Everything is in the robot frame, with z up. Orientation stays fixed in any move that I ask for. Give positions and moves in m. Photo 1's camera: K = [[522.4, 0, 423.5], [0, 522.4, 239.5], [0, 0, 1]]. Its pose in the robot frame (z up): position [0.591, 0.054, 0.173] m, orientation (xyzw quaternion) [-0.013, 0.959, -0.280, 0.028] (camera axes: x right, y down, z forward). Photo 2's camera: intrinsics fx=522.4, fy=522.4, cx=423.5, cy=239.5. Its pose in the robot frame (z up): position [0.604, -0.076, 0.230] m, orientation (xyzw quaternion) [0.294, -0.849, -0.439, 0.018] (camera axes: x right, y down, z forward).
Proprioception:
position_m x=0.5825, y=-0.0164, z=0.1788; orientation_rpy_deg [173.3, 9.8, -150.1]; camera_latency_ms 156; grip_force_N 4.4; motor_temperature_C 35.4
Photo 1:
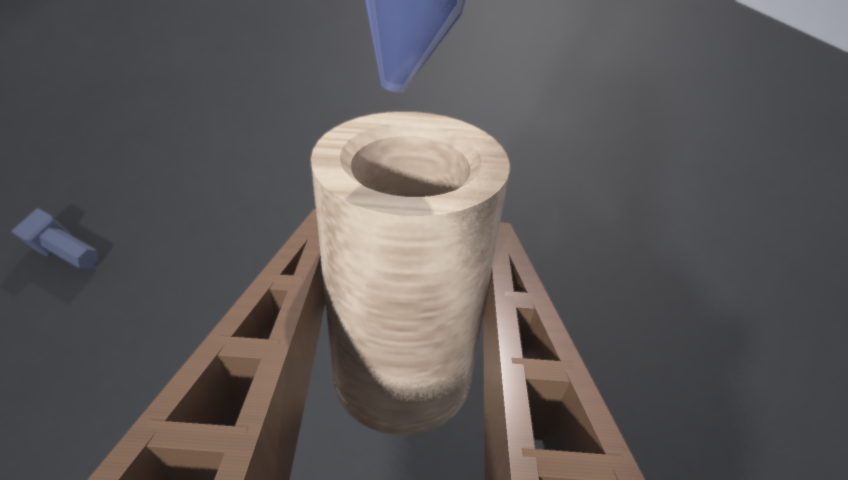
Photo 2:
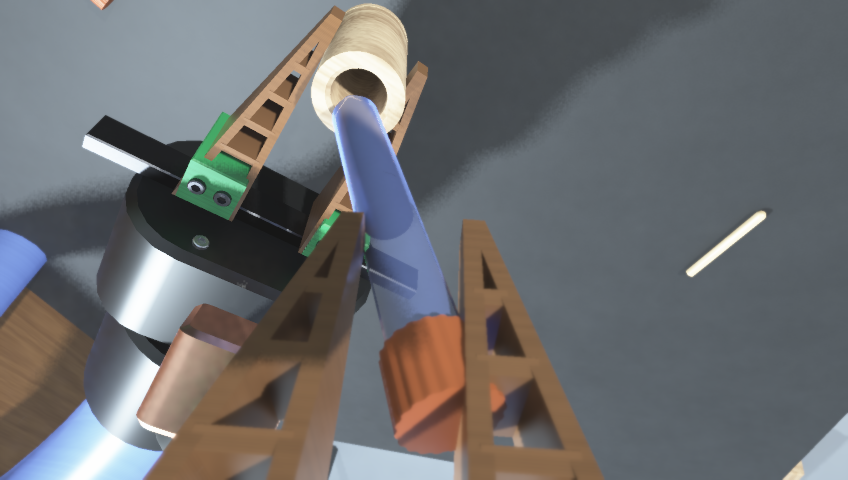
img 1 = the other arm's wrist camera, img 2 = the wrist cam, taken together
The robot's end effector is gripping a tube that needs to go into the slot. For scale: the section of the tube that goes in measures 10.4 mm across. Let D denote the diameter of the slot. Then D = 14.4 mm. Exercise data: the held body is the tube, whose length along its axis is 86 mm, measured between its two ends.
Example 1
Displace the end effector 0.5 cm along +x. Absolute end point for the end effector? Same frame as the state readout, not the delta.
x=0.5875, y=-0.0164, z=0.1788
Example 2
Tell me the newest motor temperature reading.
35.4 C
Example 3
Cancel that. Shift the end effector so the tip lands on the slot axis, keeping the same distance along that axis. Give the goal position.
x=0.5801, y=-0.0147, z=0.1791
